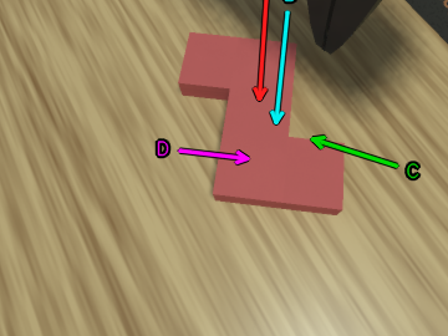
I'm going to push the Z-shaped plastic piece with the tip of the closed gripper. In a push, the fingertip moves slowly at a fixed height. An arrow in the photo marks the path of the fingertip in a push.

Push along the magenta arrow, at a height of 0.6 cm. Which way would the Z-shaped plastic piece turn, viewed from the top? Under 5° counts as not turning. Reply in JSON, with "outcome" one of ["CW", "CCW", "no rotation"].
{"outcome": "CCW"}
